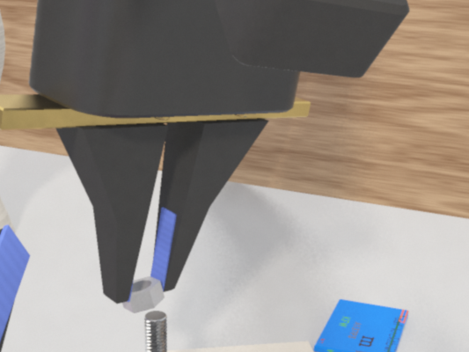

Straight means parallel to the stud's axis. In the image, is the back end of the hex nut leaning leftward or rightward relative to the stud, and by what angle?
Leftward, 14°
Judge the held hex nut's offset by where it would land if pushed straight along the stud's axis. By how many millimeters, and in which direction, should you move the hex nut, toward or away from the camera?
3 mm toward the camera
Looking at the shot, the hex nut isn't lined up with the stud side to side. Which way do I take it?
Right
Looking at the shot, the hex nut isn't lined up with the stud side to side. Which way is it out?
Left
